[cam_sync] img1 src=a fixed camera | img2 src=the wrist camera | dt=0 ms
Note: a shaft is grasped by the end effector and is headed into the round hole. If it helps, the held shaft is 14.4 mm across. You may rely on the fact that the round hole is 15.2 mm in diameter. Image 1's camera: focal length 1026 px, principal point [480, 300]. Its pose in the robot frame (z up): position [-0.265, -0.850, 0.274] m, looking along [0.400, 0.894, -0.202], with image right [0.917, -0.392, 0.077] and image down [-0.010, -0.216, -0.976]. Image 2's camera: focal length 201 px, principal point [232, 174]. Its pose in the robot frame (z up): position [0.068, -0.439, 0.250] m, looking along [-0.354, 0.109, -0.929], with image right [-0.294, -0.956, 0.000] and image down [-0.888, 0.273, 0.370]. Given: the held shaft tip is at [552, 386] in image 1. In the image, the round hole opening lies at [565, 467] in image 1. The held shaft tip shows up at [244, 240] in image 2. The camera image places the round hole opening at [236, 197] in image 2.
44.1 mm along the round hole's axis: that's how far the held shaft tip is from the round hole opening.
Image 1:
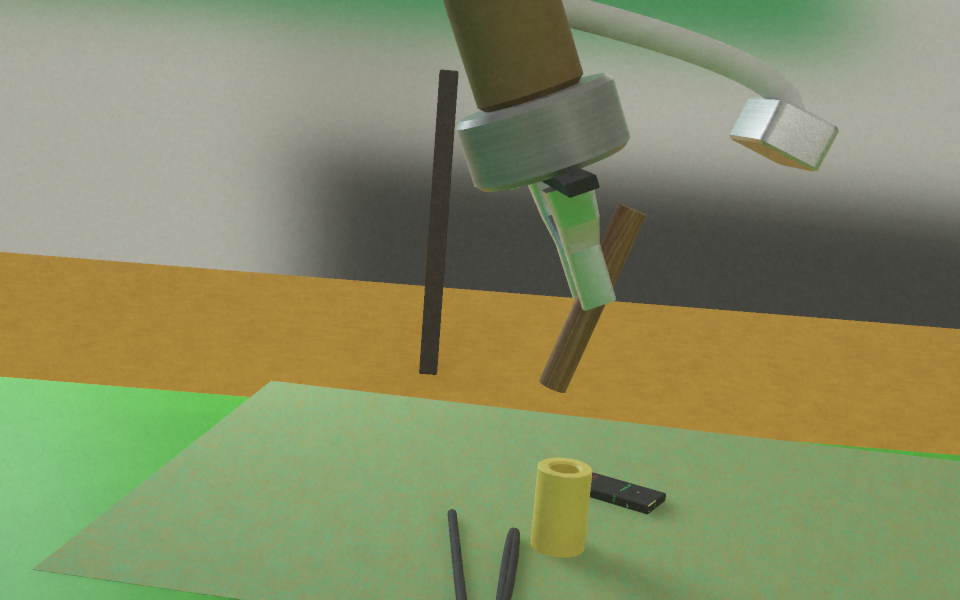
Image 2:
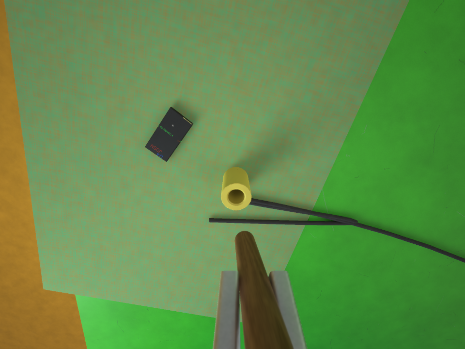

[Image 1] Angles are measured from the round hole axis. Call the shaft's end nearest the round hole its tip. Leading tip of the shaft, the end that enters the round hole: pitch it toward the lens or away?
Away
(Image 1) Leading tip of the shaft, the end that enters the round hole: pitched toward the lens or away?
Toward the lens
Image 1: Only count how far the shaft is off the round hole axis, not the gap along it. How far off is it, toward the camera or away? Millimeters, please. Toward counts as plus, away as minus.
+8 mm
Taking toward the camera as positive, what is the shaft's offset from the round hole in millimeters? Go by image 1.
8 mm
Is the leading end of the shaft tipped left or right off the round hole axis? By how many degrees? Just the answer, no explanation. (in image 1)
Left, 18°
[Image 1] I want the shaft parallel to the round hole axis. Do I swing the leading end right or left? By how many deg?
Right, 18°
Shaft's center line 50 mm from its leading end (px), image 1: [593, 295]
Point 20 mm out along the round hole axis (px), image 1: [568, 429]
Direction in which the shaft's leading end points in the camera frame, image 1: [-0.39, 0.90, 0.18]
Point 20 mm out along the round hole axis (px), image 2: [236, 208]
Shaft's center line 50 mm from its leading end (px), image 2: [253, 280]
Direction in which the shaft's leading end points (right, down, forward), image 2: [-0.03, -0.06, 1.00]
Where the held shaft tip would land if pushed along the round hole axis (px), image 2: [241, 208]
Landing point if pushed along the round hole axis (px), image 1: [544, 470]
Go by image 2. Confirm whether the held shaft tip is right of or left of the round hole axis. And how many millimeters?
Right, 5 mm
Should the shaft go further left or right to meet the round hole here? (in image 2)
left
